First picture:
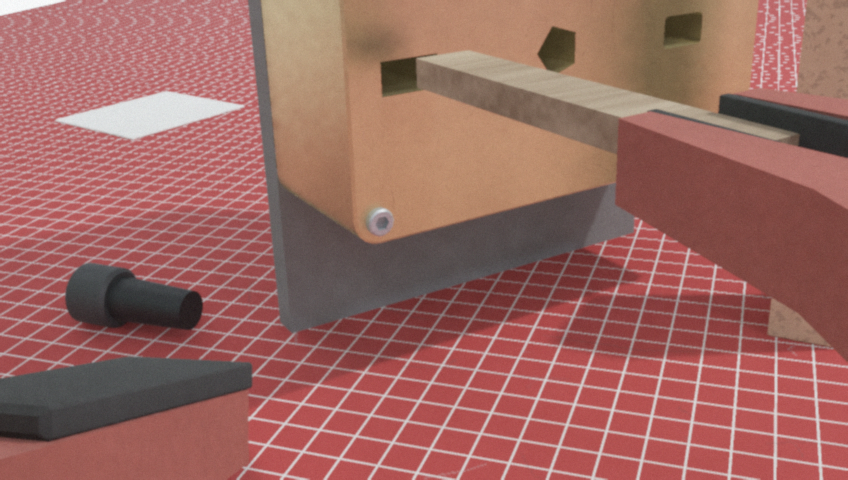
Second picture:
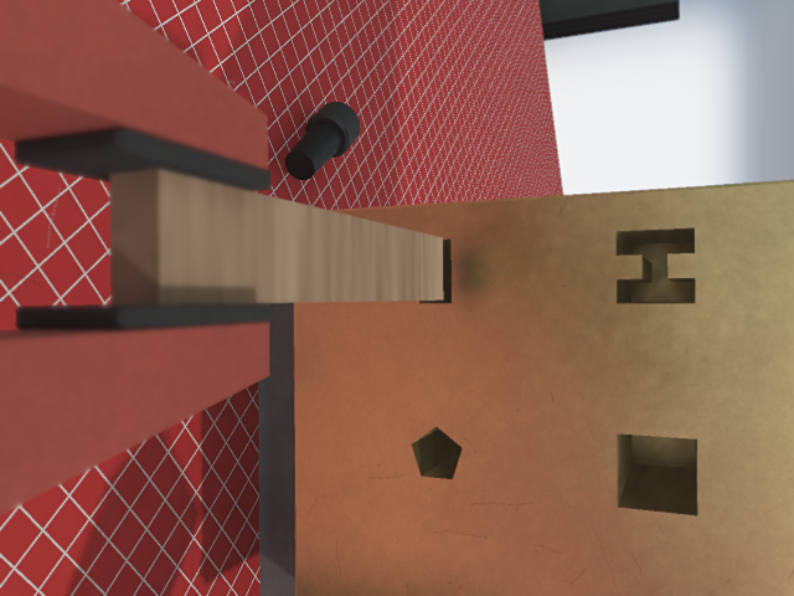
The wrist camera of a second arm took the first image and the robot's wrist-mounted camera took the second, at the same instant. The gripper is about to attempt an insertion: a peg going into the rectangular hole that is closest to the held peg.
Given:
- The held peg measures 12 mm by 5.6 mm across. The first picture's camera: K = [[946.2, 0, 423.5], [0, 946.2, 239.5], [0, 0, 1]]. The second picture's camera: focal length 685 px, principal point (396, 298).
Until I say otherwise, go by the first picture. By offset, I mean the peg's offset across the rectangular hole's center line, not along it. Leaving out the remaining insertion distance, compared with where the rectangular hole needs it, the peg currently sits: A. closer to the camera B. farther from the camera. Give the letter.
A

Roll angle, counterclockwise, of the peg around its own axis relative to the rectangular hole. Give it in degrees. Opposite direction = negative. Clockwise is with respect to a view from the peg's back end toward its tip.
0

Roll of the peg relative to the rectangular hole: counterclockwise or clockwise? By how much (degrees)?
0°

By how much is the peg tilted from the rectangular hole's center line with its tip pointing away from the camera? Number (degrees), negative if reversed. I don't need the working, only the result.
0

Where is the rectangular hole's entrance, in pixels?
(409, 75)

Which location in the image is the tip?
(443, 68)

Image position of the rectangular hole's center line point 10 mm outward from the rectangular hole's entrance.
(435, 83)

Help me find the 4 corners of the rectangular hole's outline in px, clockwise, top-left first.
(380, 62), (437, 53), (438, 87), (381, 97)

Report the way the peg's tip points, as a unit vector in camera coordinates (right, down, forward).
[-0.52, -0.30, 0.80]

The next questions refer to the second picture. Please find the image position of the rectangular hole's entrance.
(435, 271)

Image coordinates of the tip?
(429, 269)

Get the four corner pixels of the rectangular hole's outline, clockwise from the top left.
(418, 240), (451, 239), (451, 303), (419, 303)

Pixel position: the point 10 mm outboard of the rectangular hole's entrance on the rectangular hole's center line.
(418, 270)

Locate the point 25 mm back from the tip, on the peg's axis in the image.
(376, 263)

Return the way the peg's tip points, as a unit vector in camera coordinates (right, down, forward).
[0.38, 0.00, 0.92]

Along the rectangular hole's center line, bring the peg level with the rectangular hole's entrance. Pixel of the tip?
(450, 271)

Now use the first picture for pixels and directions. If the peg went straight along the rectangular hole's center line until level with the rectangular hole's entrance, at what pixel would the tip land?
(409, 58)

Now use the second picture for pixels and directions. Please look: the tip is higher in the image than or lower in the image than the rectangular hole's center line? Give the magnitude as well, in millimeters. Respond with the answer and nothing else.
0.4 mm higher
